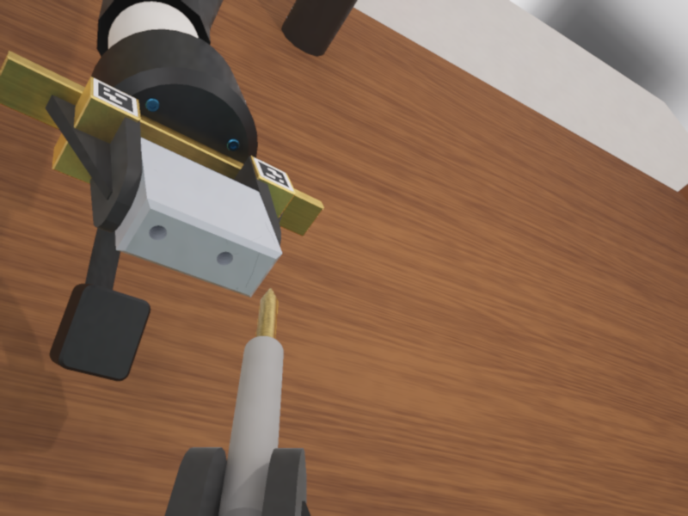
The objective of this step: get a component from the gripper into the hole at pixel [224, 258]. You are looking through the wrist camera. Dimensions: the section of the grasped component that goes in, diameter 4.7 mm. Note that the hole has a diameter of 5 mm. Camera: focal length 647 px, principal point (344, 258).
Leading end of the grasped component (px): (270, 289)
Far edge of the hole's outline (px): (226, 264)
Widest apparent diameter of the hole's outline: 17 px
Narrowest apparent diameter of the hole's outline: 13 px
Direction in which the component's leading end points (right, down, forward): [-0.05, -0.44, 0.89]
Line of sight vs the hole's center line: 37°
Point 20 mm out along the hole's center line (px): (235, 299)
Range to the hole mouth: 20.1 cm
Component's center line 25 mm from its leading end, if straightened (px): (292, 354)
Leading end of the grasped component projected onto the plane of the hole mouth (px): (250, 228)
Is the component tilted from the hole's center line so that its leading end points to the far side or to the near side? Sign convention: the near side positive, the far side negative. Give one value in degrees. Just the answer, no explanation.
-13
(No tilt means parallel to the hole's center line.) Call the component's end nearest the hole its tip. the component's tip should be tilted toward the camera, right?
yes
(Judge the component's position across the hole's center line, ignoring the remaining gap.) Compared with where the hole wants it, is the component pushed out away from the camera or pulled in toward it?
Pulled in
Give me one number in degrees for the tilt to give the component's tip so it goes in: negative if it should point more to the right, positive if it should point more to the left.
+12°
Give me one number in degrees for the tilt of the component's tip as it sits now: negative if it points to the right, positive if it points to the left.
-12°
